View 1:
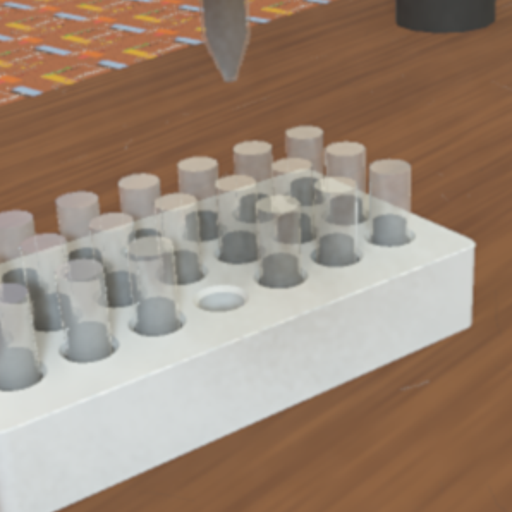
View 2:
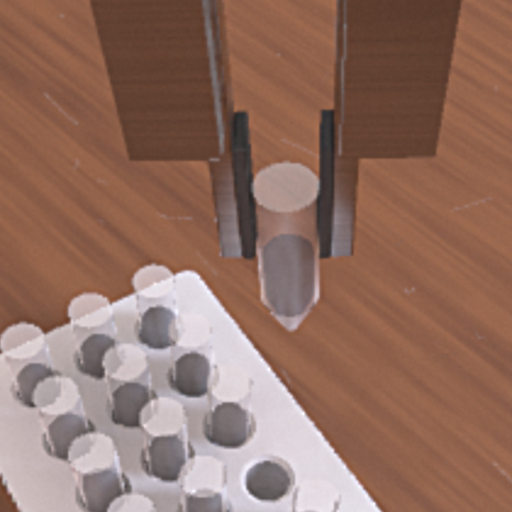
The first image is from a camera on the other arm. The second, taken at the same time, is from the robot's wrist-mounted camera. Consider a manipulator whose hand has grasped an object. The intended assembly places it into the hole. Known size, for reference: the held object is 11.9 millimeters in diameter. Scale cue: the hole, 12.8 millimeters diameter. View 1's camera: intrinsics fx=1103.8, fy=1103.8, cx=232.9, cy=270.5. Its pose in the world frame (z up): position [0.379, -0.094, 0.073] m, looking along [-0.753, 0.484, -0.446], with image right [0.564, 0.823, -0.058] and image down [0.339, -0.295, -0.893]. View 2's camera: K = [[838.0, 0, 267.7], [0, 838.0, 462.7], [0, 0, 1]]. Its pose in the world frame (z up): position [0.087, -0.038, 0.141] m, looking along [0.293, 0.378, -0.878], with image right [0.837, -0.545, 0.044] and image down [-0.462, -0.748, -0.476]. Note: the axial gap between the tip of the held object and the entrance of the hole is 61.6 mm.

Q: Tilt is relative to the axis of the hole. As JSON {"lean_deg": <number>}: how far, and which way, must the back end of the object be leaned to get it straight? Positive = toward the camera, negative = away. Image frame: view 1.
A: {"lean_deg": 5}
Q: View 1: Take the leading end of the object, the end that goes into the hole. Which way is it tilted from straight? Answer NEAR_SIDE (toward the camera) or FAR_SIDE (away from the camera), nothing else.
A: NEAR_SIDE
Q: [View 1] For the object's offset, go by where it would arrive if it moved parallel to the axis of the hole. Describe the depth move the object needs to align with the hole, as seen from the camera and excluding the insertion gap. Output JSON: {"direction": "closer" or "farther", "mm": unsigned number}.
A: {"direction": "farther", "mm": 2}
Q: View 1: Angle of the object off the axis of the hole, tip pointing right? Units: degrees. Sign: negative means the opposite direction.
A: 1
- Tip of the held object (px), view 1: (230, 80)
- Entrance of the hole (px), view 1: (221, 298)
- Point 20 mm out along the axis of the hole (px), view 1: (216, 231)
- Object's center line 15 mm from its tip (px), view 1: (225, 18)
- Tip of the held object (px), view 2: (291, 324)
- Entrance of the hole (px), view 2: (267, 478)
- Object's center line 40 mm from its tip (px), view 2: (285, 187)
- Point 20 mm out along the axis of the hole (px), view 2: (270, 443)
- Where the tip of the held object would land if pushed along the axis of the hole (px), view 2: (276, 459)
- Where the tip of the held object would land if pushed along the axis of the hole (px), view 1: (243, 301)
